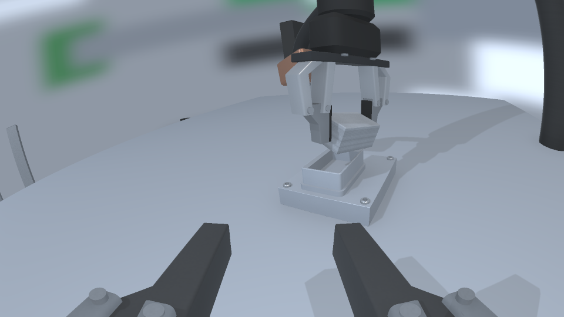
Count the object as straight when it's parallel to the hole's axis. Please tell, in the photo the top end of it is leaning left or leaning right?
right
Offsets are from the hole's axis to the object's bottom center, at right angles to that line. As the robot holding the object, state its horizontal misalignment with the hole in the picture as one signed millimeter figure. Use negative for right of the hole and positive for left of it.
-8.1 mm
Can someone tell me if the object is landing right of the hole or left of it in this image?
It's landing right of it.
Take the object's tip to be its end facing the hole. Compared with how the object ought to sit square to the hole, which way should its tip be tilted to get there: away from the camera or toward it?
Toward it
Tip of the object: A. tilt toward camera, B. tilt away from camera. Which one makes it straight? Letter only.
A
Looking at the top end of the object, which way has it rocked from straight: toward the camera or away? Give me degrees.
Toward the camera, 6°
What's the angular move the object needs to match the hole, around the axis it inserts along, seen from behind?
19 degrees counterclockwise
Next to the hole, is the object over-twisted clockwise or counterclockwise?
clockwise
